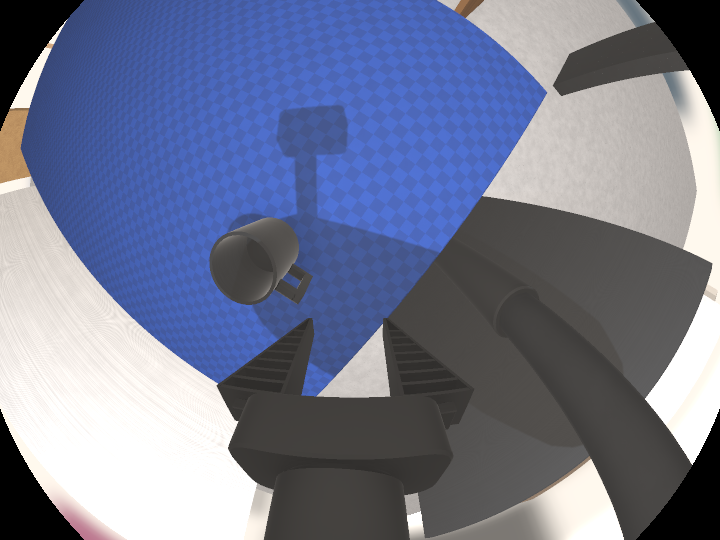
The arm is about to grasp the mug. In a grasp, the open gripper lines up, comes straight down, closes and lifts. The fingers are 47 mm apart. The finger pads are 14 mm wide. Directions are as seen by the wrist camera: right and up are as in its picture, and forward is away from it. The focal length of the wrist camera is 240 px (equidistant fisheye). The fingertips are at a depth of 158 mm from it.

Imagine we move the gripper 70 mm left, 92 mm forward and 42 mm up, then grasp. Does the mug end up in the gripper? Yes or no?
Yes

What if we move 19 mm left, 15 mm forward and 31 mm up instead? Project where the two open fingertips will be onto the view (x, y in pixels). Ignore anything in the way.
(291, 279) and (354, 279)

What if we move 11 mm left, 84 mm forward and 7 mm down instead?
(318, 313) and (364, 313)

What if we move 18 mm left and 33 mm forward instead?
(299, 316) and (356, 317)

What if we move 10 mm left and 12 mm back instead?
(294, 330) and (368, 331)
